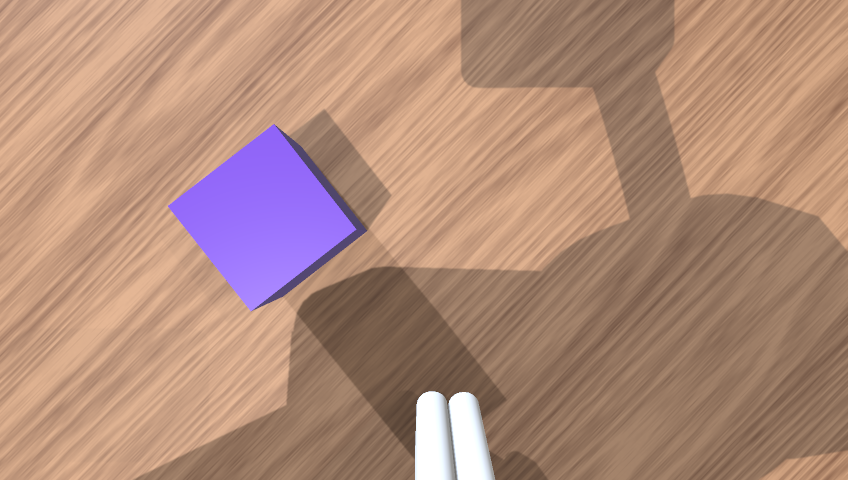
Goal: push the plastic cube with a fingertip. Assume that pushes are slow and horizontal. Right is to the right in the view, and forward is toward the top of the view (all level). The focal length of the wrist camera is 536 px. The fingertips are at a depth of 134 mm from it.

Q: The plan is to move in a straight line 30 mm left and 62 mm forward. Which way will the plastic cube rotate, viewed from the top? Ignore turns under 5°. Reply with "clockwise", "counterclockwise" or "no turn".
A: counterclockwise

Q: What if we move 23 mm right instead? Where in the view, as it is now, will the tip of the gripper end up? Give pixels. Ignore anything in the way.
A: (538, 426)
